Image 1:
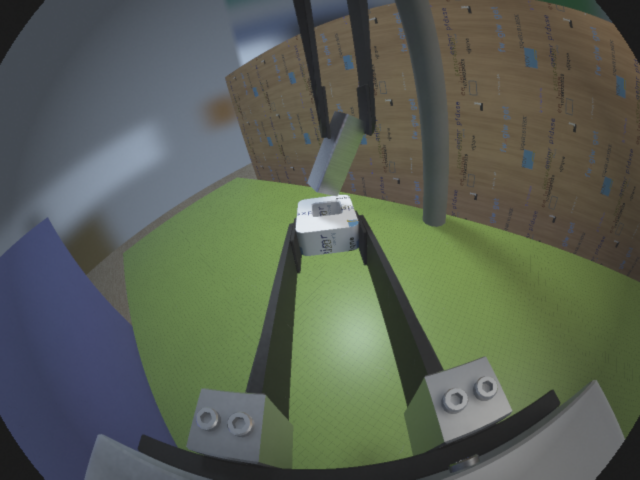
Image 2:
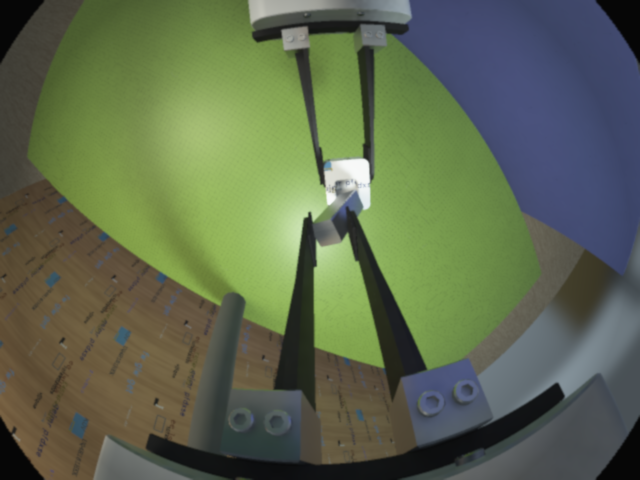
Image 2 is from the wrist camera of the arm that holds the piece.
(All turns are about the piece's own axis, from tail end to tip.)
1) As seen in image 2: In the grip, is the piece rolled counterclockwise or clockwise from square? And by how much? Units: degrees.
Counterclockwise, 19.9 degrees
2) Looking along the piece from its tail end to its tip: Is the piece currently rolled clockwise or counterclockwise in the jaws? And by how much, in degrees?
Counterclockwise, 19.9 degrees
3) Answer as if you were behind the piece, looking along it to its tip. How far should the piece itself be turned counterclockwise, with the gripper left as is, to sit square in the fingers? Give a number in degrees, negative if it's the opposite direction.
-19.9
